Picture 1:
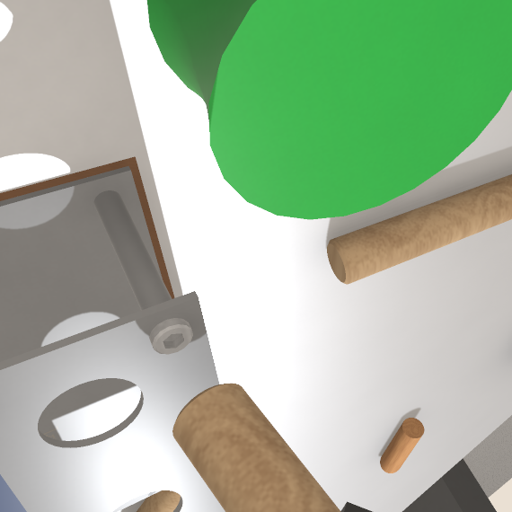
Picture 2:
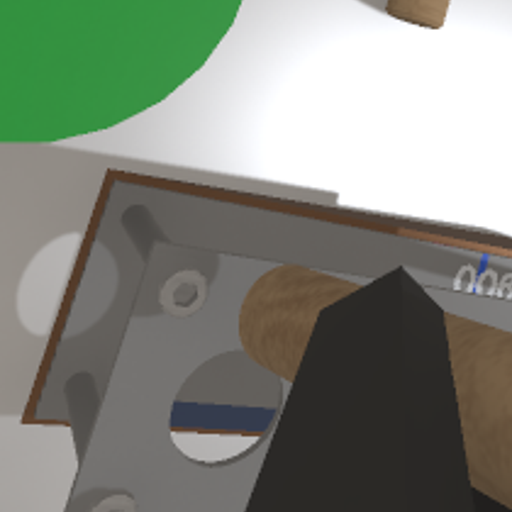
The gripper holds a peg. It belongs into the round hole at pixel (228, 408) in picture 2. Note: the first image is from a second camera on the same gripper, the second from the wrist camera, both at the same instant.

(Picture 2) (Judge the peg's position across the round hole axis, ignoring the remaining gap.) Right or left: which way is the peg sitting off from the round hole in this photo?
right

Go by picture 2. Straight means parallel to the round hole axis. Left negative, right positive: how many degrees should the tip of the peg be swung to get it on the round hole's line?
8°

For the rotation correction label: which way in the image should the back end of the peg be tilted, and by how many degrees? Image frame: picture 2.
Left, 8°

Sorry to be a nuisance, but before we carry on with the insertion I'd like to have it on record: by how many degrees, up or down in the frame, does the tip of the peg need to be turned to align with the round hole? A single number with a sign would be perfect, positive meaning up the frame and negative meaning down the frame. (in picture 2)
+8°

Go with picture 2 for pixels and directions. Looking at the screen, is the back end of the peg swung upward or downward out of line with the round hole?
upward

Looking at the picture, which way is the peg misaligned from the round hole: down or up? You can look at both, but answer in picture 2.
Up

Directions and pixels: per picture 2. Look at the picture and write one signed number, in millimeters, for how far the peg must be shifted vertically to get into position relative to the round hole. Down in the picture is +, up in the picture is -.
+15.1 mm

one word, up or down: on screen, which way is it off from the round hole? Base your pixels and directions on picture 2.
up
